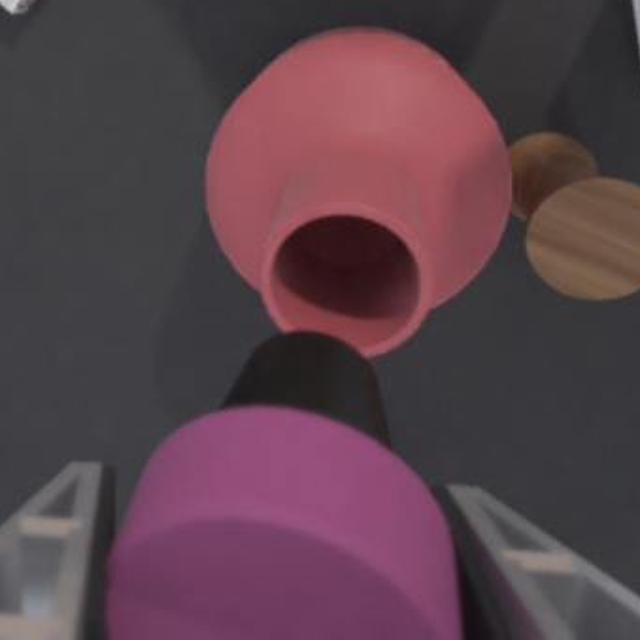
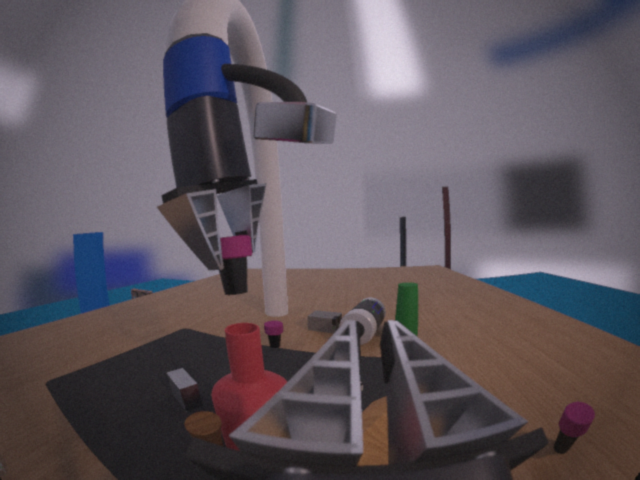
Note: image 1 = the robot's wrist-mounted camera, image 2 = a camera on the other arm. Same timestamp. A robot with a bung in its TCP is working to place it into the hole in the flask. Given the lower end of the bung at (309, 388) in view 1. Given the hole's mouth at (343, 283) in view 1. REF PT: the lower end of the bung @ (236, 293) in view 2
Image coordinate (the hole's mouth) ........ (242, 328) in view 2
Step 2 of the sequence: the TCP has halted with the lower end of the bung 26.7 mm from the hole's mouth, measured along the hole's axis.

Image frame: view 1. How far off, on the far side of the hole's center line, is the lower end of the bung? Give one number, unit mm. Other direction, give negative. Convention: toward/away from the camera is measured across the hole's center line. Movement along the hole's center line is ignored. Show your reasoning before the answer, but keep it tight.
View 1: tip at (309, 388), hole at (343, 283)
View 2: tip at (236, 293), hole at (242, 328)
Let g be the gap along the axis, d the offset away from view 1's camera, and s the offset to the right in view 1
s ≈ -3.2 mm
In view 1 it looks 14.5 mm out along the axis: 0.36 g + 0.93 d + 0.03 s = 14.5
In view 2 it looks 27.1 mm out along the axis: 0.93 g + 0.24 d - 0.27 s = 27.1
Solving: g = 26.8 mm, d = 5.3 mm
So: +5.3

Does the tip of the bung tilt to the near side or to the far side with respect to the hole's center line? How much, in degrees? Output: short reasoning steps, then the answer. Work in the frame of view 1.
If it were straight, the bung would be seen about 28° from end-on
It's seen about 34° from end-on
Its tail end leans 34 - 28 = 6° to the far side, so its tip points to the near side
So: near side, 6°

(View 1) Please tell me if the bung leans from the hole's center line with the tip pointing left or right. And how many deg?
right, 1°

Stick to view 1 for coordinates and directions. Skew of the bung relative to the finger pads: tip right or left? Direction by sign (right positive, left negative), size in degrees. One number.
+14
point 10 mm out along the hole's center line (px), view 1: (341, 307)
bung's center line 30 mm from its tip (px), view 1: (282, 555)
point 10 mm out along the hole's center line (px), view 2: (240, 316)
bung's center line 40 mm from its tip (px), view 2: (230, 240)
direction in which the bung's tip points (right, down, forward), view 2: [0.11, 0.99, -0.05]
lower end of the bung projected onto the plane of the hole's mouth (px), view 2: (239, 325)
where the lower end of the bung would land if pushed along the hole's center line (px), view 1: (319, 310)
